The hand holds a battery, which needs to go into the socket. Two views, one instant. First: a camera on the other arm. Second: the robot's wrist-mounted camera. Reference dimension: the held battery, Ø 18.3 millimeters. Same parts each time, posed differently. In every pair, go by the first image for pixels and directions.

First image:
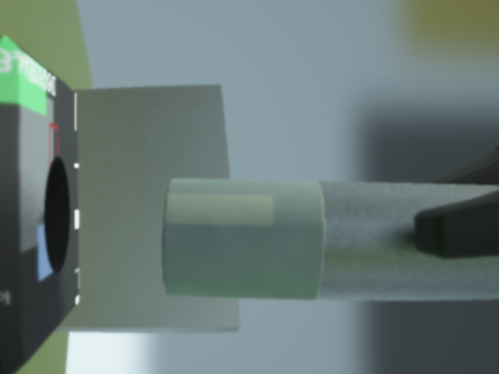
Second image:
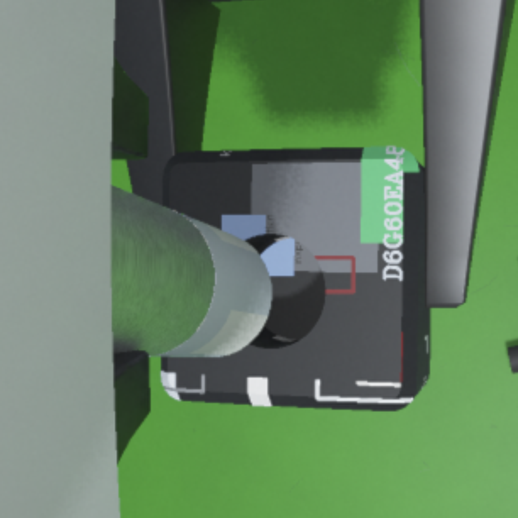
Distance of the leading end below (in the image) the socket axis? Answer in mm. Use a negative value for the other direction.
3
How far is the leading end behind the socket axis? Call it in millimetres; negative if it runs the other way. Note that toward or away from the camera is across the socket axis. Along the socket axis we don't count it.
0
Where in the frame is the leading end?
[169, 236]
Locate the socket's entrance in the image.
[58, 215]

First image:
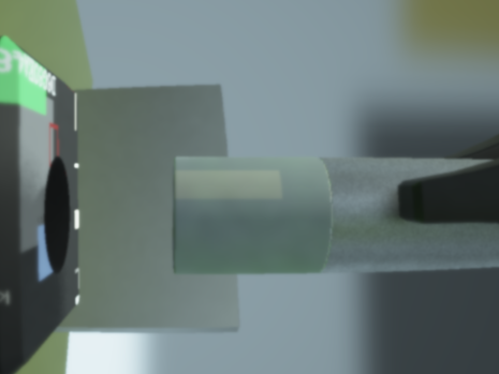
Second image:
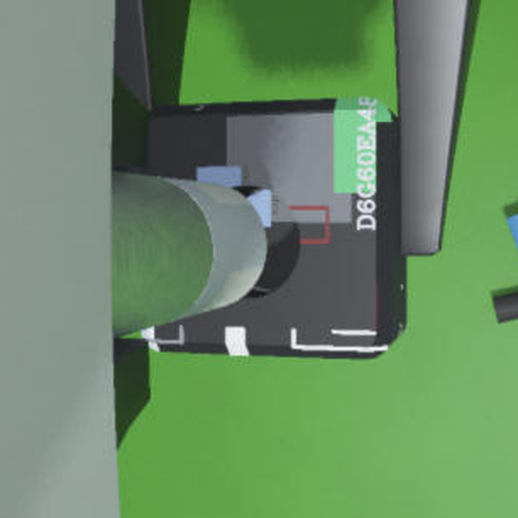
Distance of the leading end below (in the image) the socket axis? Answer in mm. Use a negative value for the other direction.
0
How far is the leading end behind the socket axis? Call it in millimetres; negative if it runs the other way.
0
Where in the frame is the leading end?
[173, 215]
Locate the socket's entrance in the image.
[58, 215]

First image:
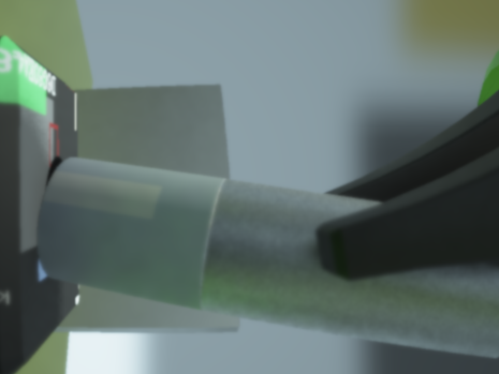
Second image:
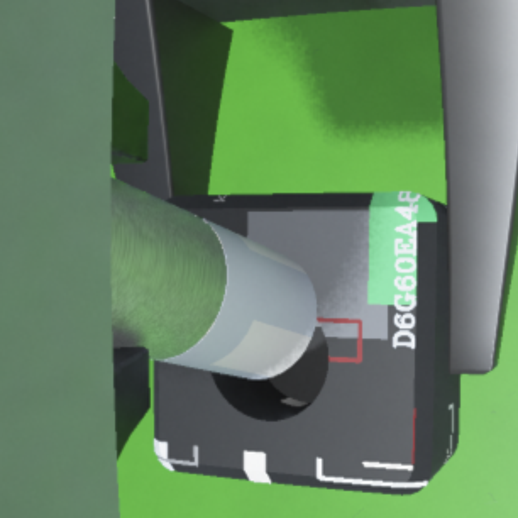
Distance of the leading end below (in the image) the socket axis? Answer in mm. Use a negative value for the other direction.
0
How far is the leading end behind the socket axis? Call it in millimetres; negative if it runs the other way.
-6
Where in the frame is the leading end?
[63, 217]
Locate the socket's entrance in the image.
[58, 215]

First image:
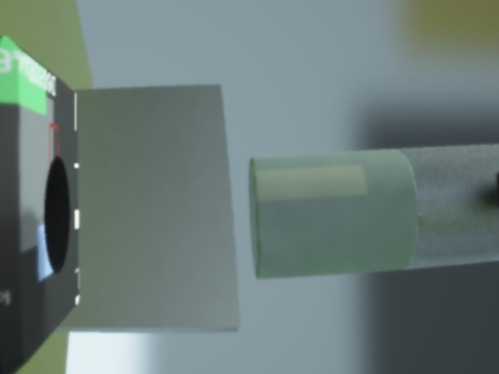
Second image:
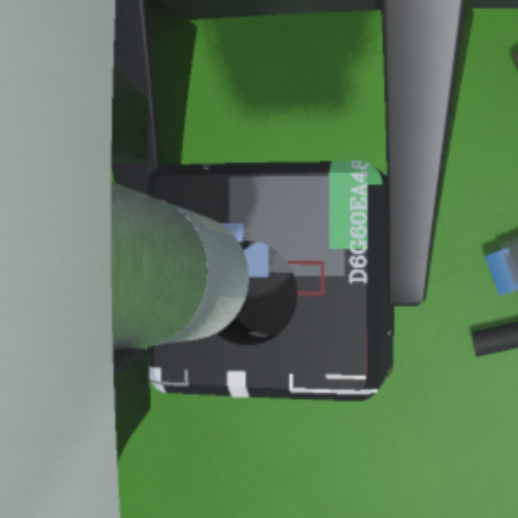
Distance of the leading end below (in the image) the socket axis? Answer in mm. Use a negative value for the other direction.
0
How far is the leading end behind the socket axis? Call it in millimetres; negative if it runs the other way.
-4
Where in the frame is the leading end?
[252, 218]
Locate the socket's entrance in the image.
[58, 215]

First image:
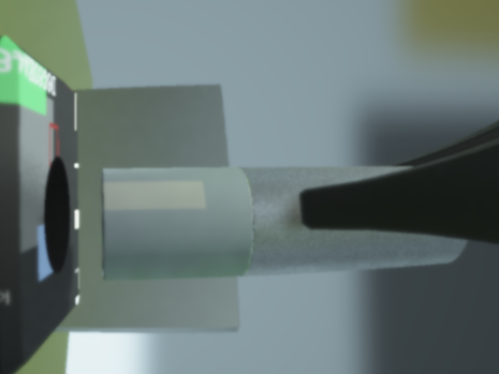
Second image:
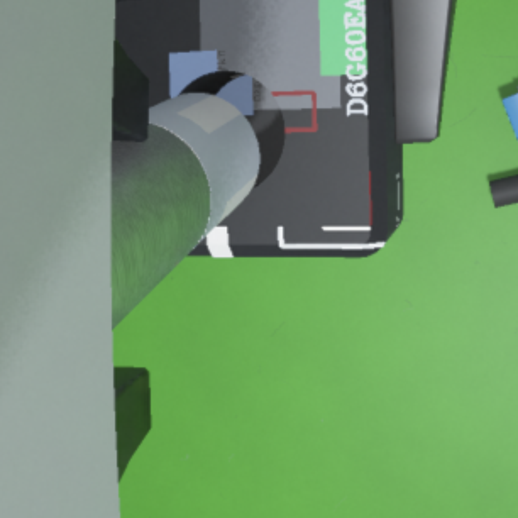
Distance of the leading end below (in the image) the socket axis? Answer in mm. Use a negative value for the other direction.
2
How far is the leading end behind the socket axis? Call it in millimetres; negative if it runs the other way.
3
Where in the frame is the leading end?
[101, 224]
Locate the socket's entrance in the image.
[58, 215]

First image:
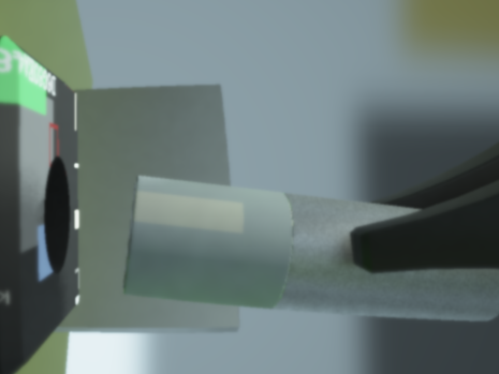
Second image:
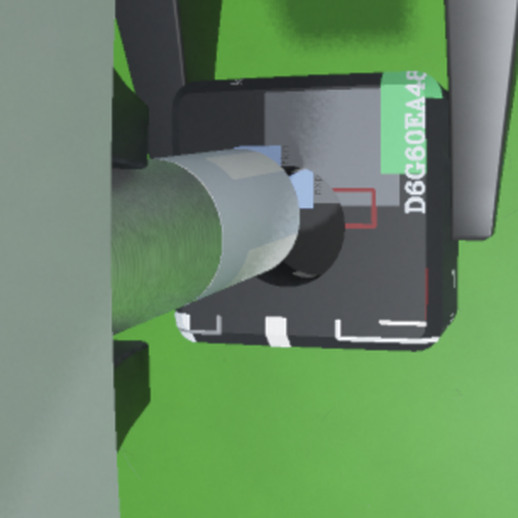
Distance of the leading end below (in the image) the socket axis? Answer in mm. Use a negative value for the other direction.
3
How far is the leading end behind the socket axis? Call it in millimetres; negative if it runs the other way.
-2
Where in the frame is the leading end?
[129, 234]
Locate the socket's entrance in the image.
[58, 215]
